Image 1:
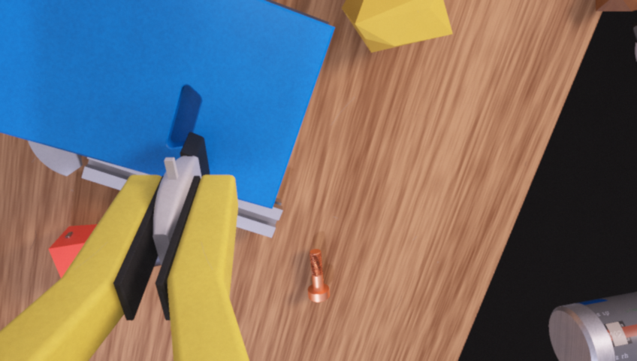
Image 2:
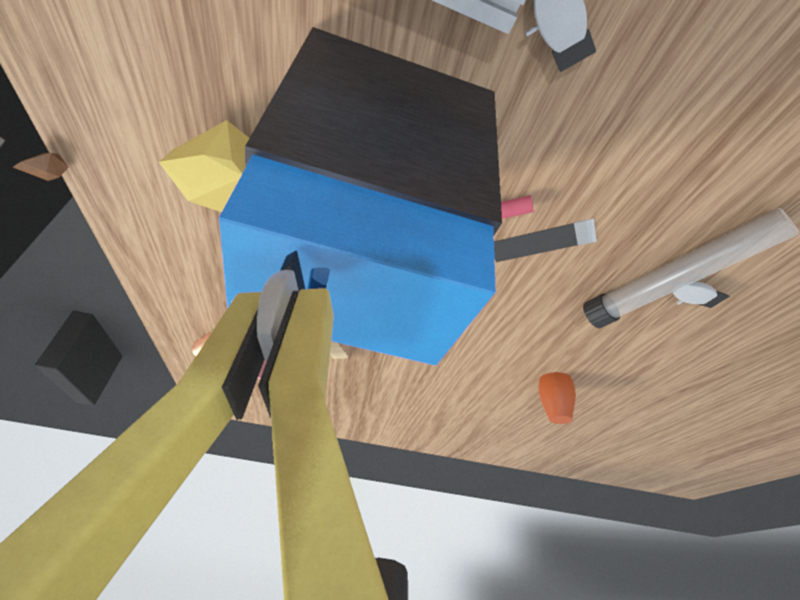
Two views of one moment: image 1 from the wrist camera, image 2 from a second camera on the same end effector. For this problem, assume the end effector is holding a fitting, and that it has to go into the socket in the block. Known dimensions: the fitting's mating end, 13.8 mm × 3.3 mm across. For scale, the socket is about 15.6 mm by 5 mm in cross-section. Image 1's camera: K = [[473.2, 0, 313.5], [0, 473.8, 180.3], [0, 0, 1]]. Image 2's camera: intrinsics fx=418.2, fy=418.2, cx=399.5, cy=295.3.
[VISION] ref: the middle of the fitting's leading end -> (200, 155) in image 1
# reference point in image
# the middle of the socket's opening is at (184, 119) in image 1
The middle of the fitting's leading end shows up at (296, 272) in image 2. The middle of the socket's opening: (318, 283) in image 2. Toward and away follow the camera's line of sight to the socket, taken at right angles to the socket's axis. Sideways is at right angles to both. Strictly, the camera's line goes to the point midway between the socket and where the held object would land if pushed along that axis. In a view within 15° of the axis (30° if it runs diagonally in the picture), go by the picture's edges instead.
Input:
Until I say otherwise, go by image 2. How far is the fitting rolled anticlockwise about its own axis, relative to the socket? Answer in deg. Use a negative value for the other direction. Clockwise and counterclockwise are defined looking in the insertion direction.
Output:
21
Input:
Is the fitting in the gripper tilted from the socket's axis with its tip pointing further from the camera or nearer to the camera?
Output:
further
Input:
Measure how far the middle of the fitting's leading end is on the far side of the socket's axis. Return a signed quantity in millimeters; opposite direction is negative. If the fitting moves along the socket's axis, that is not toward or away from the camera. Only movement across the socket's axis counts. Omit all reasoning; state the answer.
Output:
-6.2
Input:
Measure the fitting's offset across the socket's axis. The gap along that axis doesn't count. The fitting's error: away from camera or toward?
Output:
Toward the camera.
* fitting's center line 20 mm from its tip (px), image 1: (179, 210)
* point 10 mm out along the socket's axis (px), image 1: (178, 127)
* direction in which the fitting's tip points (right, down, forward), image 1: [0.02, -0.60, 0.80]
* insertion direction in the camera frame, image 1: [-0.12, -0.31, 0.94]
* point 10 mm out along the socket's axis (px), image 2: (309, 312)
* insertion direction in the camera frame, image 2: [0.11, -0.79, 0.60]
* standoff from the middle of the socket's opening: 3.1 mm
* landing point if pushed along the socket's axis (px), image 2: (299, 263)
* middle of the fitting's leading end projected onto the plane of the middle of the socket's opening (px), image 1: (202, 152)
